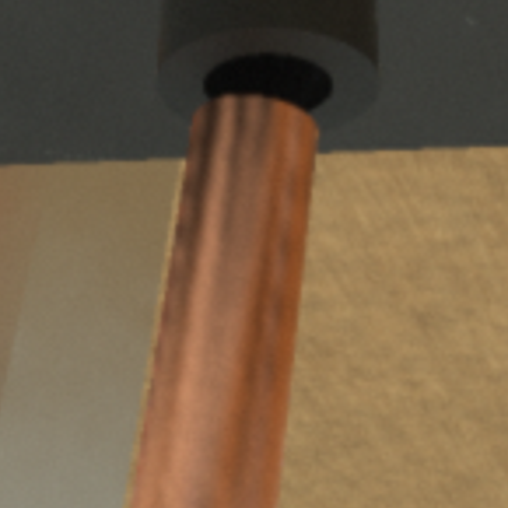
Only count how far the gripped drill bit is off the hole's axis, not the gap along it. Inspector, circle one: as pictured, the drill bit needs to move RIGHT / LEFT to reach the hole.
Right
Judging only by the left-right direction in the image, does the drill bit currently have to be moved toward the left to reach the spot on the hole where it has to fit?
No
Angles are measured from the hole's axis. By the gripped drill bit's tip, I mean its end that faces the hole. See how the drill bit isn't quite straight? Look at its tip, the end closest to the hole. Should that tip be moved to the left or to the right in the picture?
Left
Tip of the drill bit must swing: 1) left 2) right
1
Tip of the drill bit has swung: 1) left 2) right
2
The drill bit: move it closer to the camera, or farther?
Closer
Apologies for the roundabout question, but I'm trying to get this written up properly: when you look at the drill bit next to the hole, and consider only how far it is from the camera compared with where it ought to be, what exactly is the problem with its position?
It's too far from the camera
